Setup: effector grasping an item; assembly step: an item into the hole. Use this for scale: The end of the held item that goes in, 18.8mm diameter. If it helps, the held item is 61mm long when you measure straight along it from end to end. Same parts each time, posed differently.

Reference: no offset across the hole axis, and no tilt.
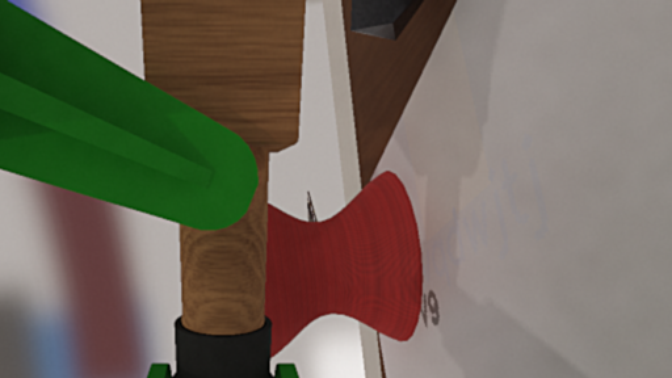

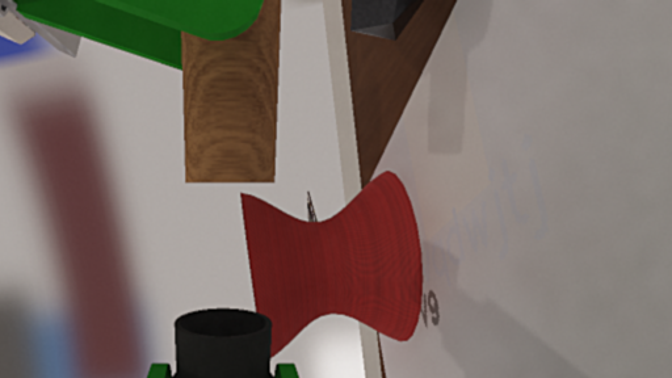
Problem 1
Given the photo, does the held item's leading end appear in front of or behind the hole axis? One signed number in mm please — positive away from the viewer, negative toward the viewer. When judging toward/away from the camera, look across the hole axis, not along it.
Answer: 1
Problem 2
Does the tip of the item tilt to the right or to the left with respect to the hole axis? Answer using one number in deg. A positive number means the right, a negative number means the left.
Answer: 0
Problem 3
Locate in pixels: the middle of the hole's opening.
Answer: (223, 321)
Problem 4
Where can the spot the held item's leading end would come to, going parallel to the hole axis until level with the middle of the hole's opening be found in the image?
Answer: (229, 319)

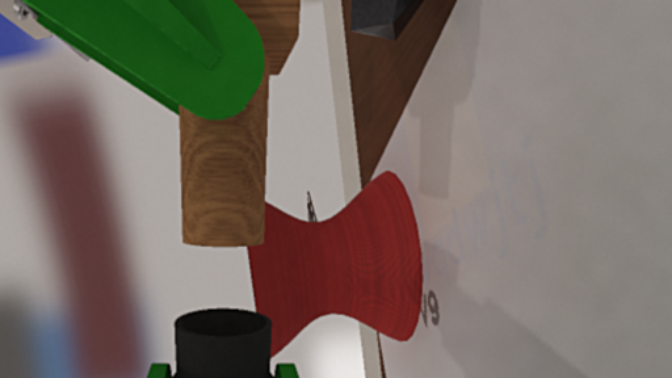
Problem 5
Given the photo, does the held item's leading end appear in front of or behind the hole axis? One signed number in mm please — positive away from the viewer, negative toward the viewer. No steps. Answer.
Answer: 7
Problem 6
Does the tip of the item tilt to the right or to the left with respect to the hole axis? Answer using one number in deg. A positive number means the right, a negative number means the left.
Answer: 0
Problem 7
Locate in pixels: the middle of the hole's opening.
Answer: (223, 321)
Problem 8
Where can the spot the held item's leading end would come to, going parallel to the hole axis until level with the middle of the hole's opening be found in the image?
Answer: (223, 313)

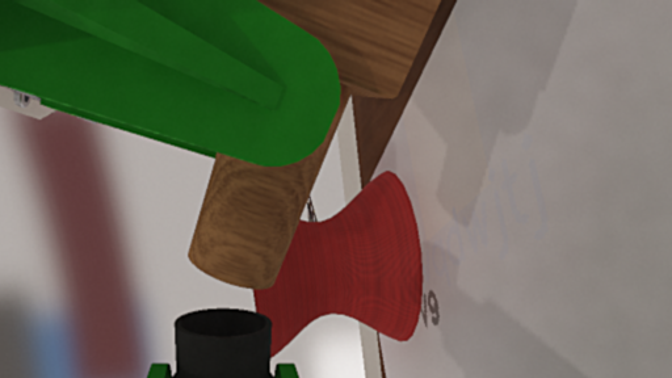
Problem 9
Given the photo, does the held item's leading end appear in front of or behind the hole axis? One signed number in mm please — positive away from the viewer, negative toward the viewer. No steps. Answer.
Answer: -6
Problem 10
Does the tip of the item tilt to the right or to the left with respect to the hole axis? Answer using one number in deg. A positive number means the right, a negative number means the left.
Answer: -18
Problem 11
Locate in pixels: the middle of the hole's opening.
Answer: (223, 321)
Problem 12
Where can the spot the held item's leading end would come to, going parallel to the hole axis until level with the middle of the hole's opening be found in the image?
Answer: (231, 330)
